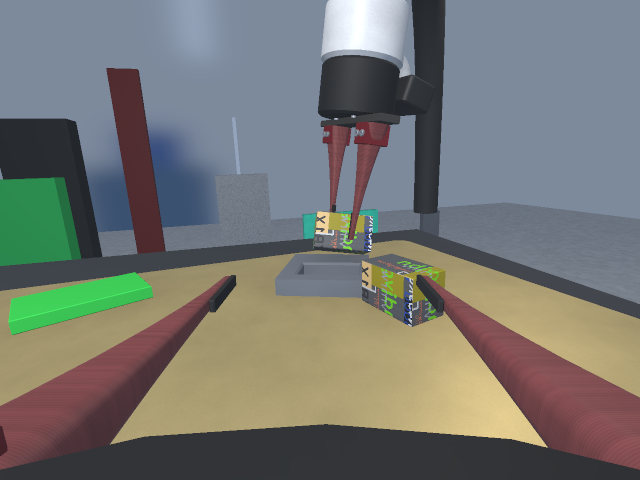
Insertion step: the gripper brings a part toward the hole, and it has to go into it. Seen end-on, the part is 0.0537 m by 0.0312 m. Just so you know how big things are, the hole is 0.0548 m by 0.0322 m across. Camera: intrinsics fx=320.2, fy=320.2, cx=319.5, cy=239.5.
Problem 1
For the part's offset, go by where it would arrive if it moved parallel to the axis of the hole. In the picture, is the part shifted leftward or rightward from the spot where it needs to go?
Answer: It's shifted rightward.

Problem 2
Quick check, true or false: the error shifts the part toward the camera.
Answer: False

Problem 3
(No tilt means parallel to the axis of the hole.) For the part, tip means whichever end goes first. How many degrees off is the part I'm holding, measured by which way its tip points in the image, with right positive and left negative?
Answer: -6°

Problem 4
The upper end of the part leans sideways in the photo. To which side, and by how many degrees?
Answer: Right, 6°

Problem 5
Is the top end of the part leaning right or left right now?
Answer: Right

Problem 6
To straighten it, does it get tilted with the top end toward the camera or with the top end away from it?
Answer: Top toward

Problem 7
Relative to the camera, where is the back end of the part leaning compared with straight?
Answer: Away from the camera

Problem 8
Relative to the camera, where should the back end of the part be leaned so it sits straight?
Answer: Toward the camera
